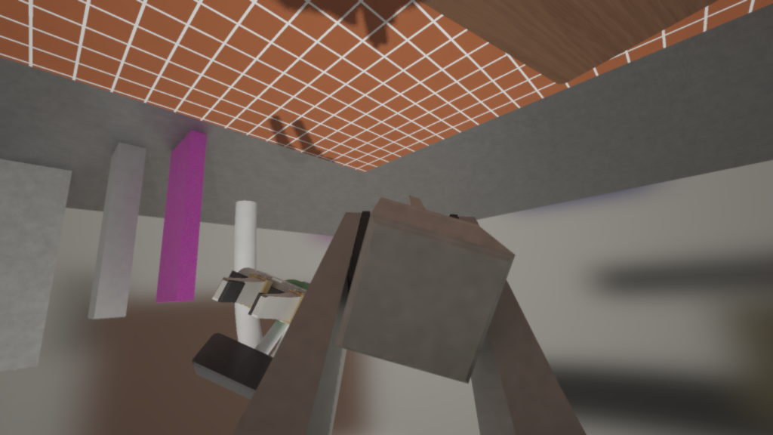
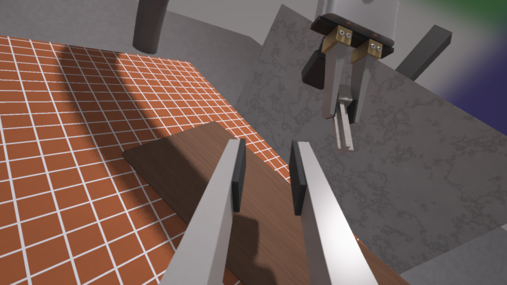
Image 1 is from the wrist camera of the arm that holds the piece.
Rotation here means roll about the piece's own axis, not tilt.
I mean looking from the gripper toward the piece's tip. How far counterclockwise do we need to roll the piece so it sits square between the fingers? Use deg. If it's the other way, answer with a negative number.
+14
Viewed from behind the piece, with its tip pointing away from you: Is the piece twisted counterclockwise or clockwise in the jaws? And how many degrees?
clockwise, 14°
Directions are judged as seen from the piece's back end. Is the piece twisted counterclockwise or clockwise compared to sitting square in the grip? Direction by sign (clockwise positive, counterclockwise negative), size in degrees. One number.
+14
